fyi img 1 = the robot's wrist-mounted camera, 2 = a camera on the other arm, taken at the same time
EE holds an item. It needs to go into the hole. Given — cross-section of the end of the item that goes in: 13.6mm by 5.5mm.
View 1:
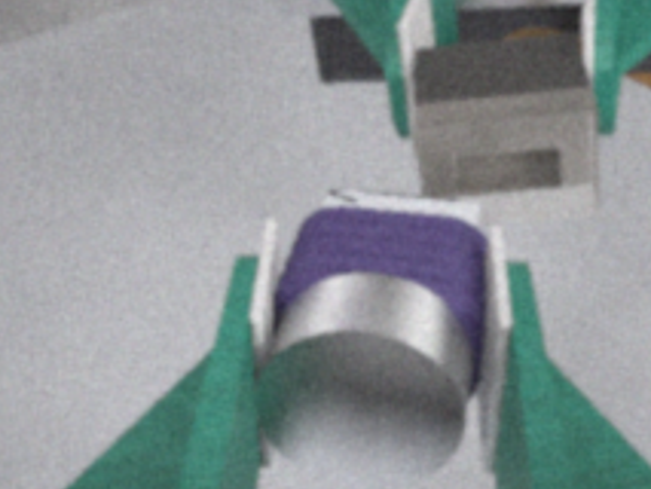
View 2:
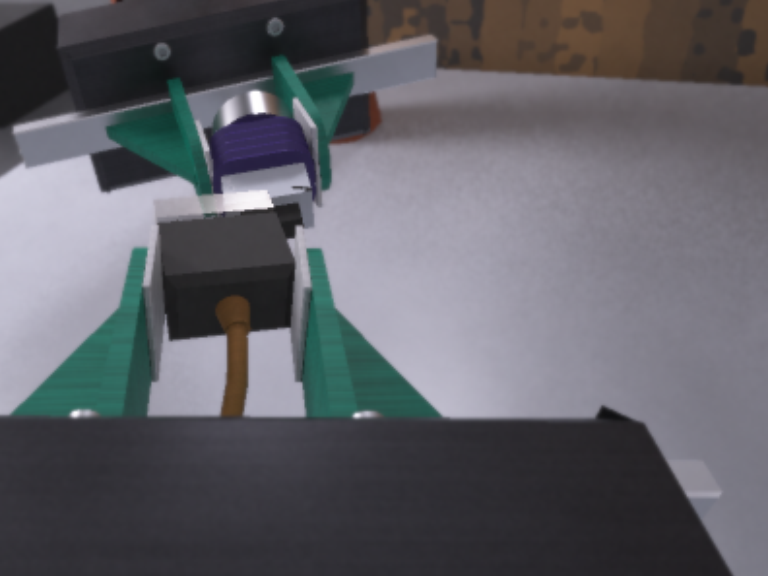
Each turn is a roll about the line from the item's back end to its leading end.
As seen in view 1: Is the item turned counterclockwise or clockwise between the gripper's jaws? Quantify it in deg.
1° clockwise
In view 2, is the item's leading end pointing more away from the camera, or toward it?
toward
